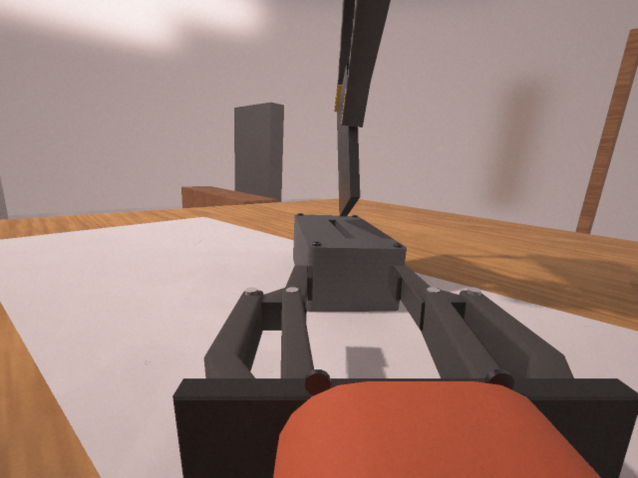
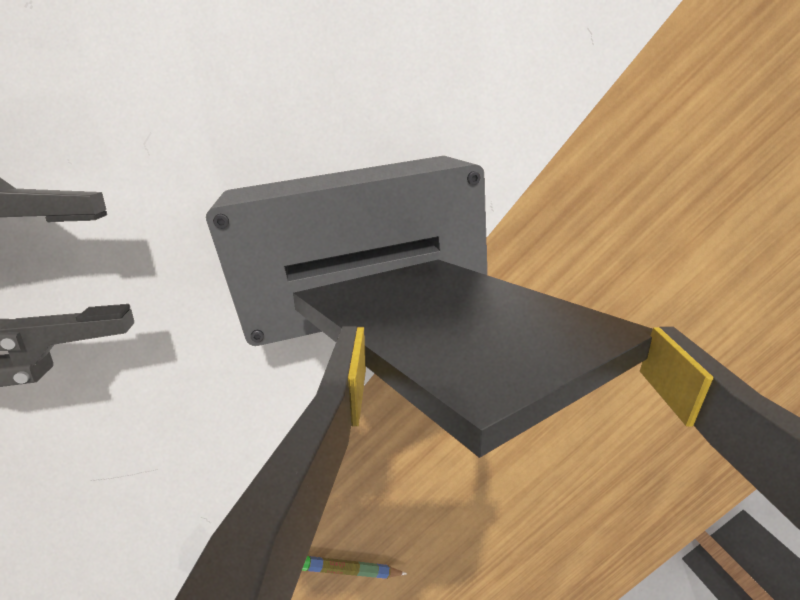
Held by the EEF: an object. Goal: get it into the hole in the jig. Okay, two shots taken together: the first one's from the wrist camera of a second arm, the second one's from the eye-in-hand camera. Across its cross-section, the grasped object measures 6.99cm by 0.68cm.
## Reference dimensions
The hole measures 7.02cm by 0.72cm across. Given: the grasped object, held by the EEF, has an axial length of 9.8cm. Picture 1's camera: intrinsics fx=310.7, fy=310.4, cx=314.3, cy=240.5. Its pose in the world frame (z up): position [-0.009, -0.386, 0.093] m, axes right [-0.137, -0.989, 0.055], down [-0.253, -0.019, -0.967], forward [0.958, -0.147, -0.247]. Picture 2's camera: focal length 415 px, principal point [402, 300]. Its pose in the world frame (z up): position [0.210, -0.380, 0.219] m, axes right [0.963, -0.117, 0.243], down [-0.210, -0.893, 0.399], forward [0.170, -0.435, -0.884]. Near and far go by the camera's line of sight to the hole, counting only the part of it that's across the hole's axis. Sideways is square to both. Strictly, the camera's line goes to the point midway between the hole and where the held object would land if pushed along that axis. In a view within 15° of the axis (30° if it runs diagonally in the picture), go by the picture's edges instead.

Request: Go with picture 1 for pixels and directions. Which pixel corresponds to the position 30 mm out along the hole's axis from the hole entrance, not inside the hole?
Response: [343, 190]
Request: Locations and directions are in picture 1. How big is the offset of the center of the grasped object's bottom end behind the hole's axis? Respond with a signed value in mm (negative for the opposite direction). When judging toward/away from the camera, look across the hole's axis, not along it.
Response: +1.3
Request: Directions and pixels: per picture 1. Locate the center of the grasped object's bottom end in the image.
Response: [348, 208]
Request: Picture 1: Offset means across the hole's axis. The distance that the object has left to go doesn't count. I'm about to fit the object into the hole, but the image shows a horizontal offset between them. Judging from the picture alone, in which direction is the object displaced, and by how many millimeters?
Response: Right, 5.2 mm.
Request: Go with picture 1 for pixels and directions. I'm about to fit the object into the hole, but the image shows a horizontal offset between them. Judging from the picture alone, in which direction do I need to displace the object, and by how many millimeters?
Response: Left, 5.2 mm.
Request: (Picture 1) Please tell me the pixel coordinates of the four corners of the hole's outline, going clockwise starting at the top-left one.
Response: [328, 219], [335, 219], [356, 238], [346, 238]
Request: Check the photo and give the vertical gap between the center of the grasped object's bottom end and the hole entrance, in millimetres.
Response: 15.7
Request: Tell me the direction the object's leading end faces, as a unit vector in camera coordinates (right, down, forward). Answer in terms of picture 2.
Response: [-0.57, -0.28, 0.77]
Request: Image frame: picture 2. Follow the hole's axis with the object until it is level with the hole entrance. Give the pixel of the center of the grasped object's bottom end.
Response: [367, 269]
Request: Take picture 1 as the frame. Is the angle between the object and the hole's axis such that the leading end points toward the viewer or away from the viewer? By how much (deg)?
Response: 20 degrees toward
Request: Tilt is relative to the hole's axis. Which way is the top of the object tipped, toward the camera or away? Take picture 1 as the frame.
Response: away
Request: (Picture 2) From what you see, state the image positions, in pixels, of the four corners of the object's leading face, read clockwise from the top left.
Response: [292, 292], [437, 259], [437, 273], [294, 309]
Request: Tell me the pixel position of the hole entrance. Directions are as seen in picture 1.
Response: [340, 227]
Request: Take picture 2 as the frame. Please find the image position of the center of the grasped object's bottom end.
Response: [373, 281]
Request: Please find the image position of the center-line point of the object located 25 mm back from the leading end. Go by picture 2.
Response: [407, 298]
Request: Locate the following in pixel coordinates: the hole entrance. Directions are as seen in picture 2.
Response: [365, 258]
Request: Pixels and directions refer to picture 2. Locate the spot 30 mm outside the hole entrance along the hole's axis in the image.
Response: [378, 282]
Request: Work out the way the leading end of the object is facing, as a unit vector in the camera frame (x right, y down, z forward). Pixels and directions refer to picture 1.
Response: [0.02, 0.99, -0.11]
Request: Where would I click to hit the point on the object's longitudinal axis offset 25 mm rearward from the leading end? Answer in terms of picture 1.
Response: [347, 177]
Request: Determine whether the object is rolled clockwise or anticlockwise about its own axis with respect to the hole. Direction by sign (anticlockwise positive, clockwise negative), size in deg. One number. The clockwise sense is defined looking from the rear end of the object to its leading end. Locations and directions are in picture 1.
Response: -7
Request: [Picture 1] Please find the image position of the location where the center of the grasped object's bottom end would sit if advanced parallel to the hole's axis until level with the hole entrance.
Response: [346, 228]
